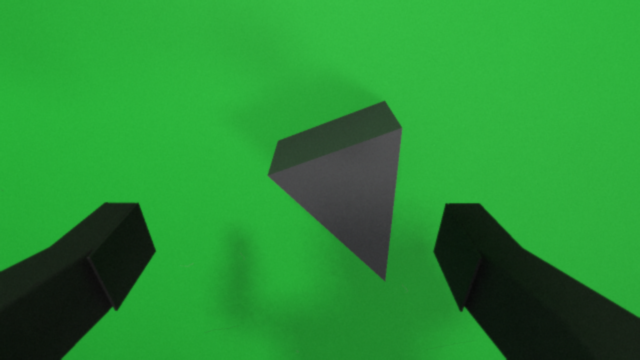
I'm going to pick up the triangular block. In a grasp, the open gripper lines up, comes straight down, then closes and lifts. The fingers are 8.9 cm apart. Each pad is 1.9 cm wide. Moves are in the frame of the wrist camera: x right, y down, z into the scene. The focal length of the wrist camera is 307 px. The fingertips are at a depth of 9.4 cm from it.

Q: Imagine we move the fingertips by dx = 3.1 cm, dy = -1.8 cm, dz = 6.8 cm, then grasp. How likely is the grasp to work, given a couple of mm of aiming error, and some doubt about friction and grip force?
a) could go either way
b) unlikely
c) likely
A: c

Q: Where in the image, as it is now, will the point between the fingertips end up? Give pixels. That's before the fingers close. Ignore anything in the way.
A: [364, 174]

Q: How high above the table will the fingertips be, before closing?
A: 0.9 cm
